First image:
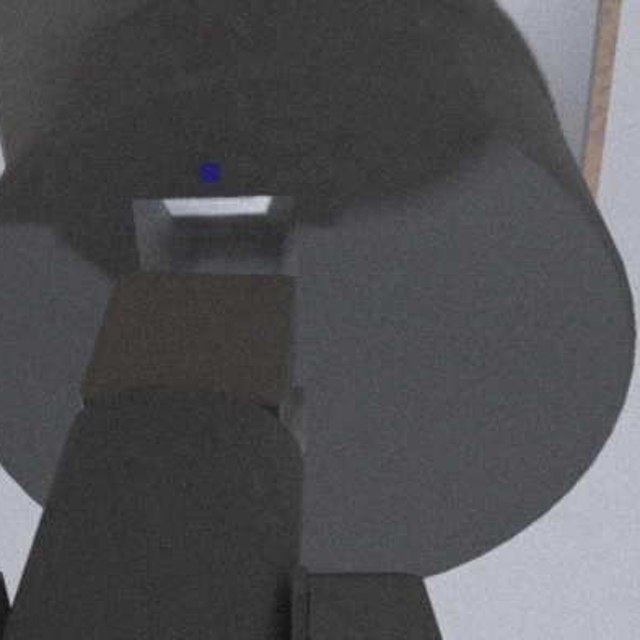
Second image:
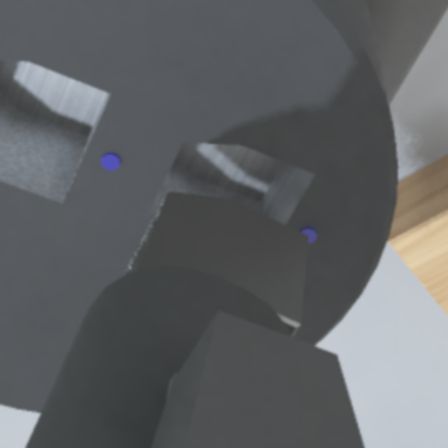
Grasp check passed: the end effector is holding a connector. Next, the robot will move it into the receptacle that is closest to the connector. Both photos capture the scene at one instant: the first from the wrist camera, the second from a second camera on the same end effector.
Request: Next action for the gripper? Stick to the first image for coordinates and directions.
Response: Tilt the connector's back end 6° nearer to the camera, pivoting on its tip. Shift the connector 1 mm nearer to the camera. Then push it straight in.
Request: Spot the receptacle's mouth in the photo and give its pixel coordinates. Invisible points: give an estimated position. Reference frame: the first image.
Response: (218,261)
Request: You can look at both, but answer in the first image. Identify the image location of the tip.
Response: (213,330)
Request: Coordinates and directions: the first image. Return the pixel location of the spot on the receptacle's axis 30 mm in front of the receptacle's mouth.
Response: (176,519)
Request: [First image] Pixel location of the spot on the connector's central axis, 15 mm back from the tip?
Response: (184,477)
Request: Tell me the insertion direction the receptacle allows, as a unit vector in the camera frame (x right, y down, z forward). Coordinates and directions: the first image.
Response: [0.02, -0.48, 0.88]
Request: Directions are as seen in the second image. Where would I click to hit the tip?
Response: (211,259)
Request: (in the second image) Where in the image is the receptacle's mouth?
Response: (225,203)
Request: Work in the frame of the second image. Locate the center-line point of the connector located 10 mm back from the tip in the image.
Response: (194,326)
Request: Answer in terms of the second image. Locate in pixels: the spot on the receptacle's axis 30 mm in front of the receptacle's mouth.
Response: (201,434)
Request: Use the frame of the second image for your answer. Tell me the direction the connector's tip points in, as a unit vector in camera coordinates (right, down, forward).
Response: [0.05, -0.37, 0.93]
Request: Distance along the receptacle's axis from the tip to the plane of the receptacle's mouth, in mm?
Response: 9 mm
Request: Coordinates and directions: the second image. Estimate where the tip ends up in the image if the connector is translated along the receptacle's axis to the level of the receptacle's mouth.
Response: (218,203)
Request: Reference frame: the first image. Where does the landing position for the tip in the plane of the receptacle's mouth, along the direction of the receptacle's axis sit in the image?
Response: (222,267)
